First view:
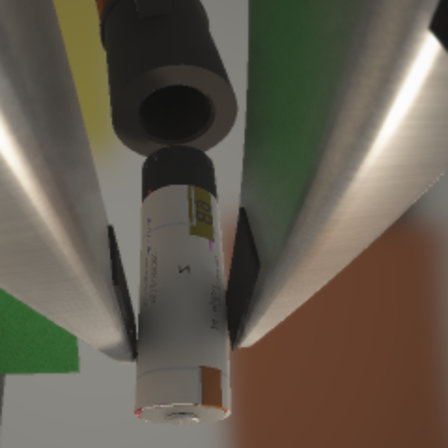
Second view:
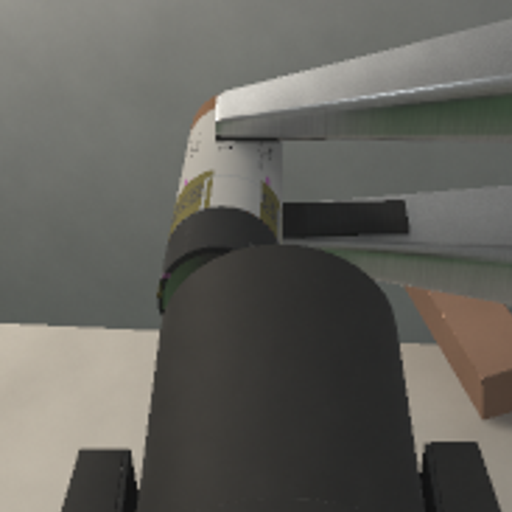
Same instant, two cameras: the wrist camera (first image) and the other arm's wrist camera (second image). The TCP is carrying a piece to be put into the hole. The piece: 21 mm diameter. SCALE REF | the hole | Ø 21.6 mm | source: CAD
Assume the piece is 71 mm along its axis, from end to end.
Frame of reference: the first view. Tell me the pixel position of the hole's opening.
[175, 116]
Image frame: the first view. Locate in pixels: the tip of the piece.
[178, 170]
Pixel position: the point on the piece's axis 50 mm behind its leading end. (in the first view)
[182, 331]
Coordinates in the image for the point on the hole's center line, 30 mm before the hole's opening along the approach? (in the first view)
[191, 195]
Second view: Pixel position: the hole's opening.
[277, 343]
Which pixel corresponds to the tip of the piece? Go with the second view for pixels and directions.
[219, 303]
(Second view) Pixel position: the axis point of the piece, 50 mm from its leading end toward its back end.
[232, 174]
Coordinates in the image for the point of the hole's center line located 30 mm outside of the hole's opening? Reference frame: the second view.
[276, 235]
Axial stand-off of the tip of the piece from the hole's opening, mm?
12.4 mm
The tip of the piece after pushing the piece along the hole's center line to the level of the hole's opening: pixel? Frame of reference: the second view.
[216, 351]
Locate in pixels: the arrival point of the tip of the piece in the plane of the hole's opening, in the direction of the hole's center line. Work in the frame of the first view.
[172, 140]
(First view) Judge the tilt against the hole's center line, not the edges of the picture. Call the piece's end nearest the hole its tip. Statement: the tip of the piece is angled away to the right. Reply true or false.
true
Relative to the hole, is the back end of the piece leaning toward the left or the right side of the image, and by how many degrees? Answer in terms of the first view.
Toward the left side, 6 degrees
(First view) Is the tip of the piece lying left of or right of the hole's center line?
left
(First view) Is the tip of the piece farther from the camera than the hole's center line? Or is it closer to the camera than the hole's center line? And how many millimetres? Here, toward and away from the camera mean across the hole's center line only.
farther, 9.6 mm
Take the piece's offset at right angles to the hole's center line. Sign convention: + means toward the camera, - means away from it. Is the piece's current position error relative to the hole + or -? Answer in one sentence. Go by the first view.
The error is -.
